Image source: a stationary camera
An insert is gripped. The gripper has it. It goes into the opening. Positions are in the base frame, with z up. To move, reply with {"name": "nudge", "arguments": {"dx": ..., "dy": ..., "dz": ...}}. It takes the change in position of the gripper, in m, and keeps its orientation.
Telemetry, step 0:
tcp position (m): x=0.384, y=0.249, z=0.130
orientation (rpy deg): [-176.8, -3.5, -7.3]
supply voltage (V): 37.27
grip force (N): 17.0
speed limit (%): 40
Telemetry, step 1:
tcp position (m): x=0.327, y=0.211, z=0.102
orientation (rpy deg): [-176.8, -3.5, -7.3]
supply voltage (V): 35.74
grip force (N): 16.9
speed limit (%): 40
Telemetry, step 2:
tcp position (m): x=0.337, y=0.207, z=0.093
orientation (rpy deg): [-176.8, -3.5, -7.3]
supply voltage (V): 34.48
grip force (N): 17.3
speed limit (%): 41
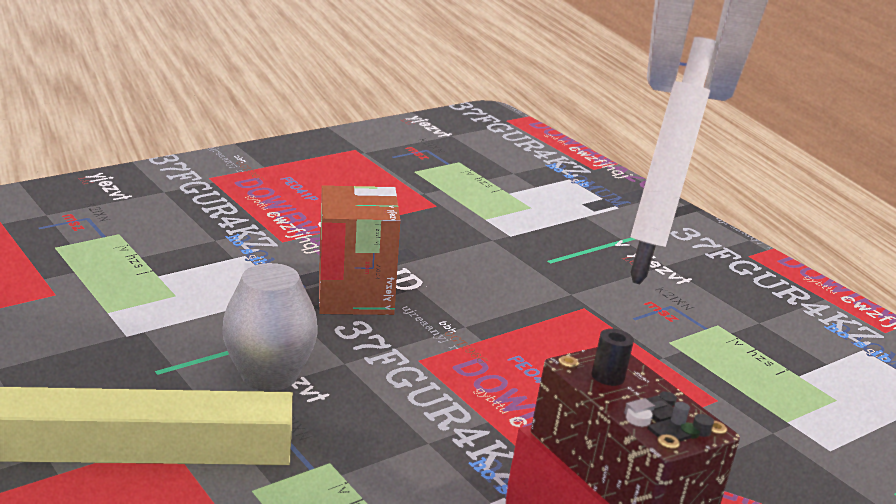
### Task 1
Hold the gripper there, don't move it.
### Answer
{"name": "nudge", "arguments": {"dx": 0.000, "dy": 0.000, "dz": 0.000}}

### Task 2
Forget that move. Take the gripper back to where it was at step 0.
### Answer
{"name": "nudge", "arguments": {"dx": 0.047, "dy": 0.042, "dz": 0.037}}
